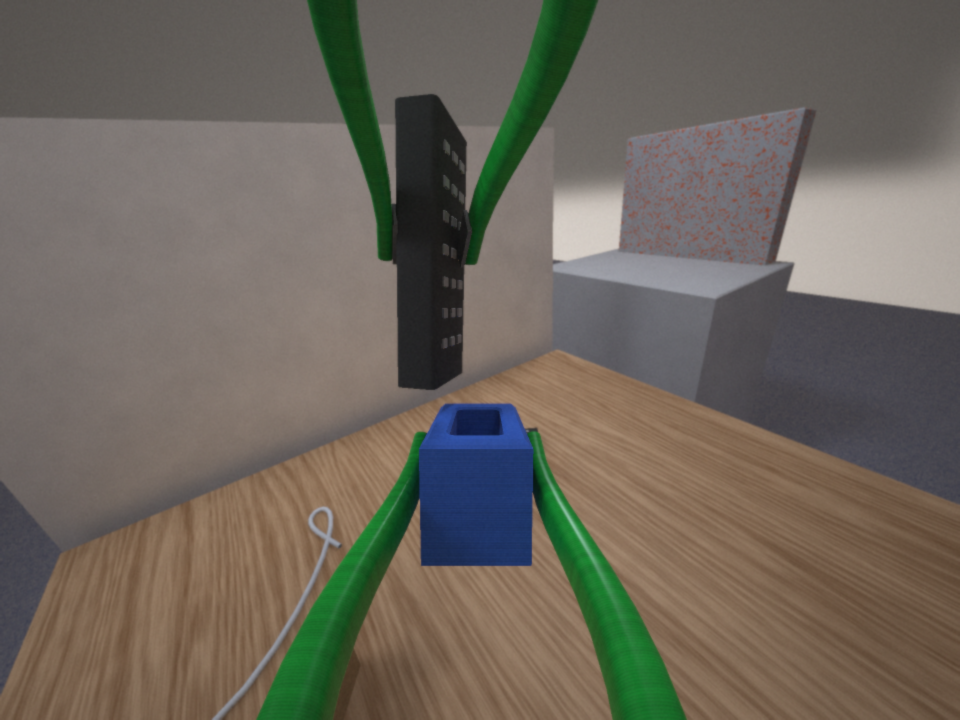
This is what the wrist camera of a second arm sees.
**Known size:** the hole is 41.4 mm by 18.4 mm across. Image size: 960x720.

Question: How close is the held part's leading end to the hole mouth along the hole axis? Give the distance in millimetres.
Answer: 12.6 mm
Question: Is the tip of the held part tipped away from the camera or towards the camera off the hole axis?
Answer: Away
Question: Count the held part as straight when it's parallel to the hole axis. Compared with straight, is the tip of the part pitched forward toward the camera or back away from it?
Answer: The tip is pitched back away from the camera.
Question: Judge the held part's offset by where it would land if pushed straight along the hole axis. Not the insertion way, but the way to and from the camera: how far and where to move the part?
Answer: 21.9 mm closer to the camera
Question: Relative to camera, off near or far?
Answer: Far
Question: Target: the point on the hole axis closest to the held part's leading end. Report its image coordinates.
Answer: [477, 386]
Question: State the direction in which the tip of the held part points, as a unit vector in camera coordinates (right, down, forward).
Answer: [-0.03, 0.99, 0.16]
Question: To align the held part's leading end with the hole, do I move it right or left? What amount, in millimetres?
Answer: 17.9 mm right
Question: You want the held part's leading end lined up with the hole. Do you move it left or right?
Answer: Right
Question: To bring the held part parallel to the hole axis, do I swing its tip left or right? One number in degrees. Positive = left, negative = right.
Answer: -1
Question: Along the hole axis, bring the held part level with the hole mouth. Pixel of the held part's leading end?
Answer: [433, 407]
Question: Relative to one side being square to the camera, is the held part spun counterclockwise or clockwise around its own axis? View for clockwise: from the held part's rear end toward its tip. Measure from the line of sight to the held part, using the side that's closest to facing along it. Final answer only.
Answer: Clockwise
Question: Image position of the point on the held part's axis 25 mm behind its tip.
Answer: [433, 321]
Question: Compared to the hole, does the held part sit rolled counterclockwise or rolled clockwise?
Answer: Clockwise
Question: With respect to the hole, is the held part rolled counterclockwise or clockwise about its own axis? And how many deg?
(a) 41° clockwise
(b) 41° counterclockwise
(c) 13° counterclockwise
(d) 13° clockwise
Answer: d
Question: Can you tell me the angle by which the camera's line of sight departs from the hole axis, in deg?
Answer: 76
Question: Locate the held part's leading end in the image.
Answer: [433, 379]
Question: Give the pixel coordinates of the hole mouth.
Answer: [477, 418]
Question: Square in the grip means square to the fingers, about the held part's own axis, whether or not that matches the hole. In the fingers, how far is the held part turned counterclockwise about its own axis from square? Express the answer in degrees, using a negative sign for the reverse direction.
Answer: -28
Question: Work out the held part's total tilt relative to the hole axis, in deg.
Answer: 4
